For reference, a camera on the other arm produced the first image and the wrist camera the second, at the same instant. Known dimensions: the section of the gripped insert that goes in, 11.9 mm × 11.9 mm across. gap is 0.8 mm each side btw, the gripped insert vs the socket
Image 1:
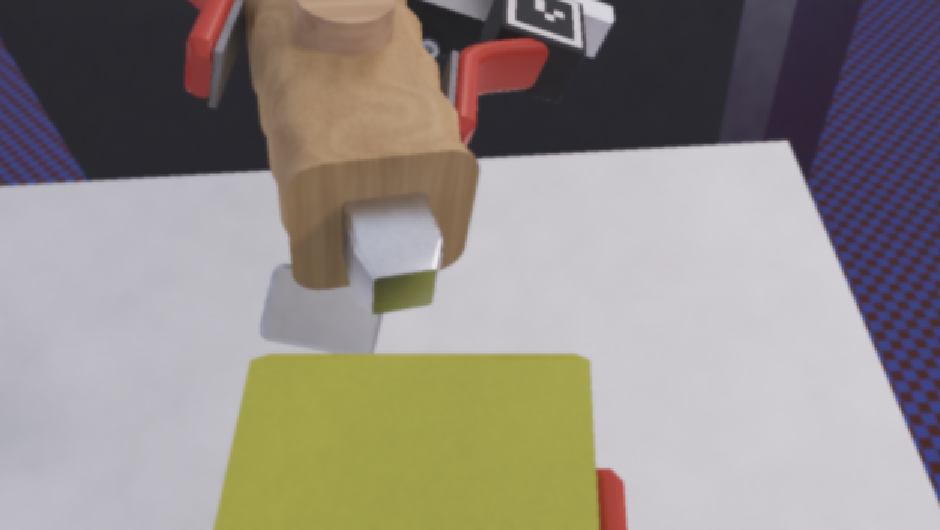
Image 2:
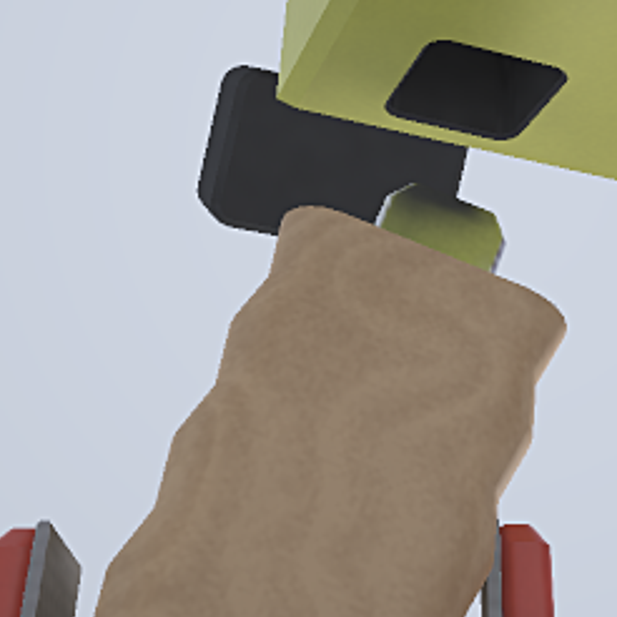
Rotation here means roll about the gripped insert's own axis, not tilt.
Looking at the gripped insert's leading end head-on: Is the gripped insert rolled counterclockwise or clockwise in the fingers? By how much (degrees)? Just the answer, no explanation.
Counterclockwise, 12.0 degrees
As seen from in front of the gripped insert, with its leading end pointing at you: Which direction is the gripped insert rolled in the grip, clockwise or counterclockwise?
Counterclockwise
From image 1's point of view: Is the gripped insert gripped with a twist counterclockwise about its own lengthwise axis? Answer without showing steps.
Yes
